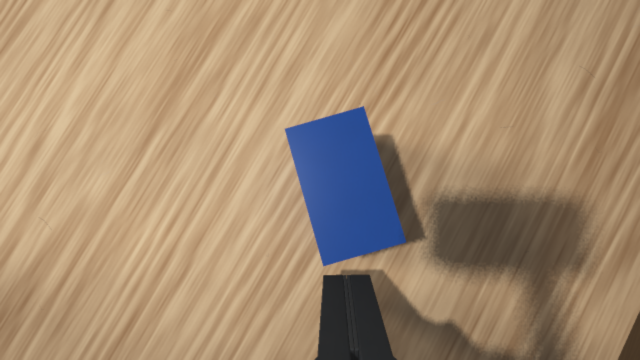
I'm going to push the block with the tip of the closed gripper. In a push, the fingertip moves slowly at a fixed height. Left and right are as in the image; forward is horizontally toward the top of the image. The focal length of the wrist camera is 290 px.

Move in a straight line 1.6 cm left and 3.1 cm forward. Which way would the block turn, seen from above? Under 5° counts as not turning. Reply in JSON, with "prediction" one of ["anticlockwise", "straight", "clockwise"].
{"prediction": "clockwise"}

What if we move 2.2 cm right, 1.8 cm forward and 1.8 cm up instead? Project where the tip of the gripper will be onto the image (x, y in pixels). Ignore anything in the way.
(398, 257)
